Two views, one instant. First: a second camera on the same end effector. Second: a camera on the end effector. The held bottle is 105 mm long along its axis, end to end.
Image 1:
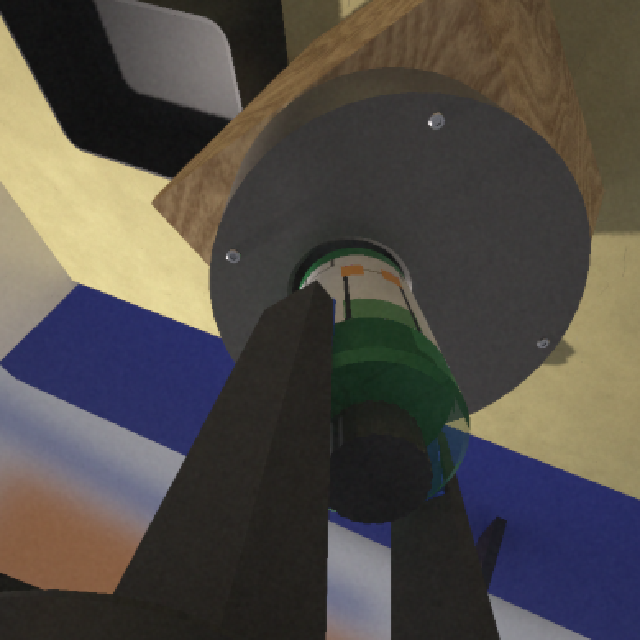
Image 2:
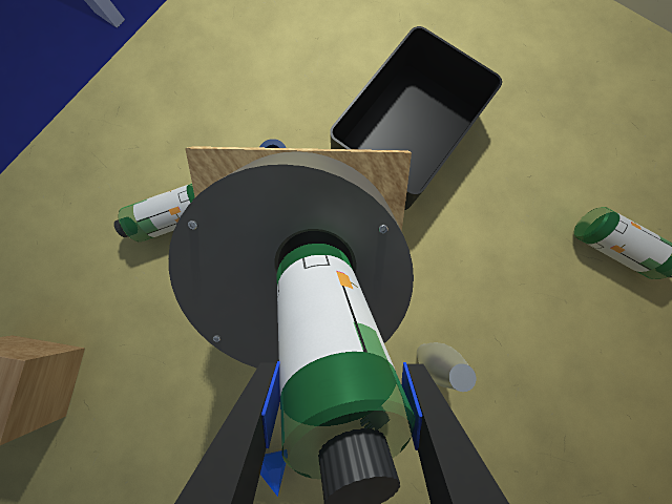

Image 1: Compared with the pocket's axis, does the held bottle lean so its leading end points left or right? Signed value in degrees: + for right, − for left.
0
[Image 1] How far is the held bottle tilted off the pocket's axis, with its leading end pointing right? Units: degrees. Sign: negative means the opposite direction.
0
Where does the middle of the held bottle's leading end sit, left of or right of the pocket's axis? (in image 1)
right
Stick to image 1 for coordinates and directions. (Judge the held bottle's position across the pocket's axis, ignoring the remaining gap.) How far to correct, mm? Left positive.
1.1 mm
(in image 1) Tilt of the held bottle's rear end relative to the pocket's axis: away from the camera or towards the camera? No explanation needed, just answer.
towards
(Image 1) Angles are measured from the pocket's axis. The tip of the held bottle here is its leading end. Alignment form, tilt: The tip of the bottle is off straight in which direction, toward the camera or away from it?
The tip is off straight by 13° away from the camera.
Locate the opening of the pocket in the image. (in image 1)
[350, 295]
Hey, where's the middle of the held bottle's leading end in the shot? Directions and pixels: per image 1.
[353, 302]
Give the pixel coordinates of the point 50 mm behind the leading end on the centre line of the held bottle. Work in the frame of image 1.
[361, 357]
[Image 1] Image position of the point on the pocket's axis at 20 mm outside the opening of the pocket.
[354, 324]
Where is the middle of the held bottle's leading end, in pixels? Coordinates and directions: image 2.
[314, 273]
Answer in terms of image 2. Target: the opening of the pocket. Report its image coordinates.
[315, 267]
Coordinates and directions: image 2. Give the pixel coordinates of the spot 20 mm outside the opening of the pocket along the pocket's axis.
[312, 285]
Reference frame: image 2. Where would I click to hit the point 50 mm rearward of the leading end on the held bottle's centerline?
[328, 340]
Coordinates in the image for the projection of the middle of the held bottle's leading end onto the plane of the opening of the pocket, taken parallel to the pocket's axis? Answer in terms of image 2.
[315, 268]
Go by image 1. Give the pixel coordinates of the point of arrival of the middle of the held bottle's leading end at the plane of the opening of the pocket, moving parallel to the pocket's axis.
[352, 294]
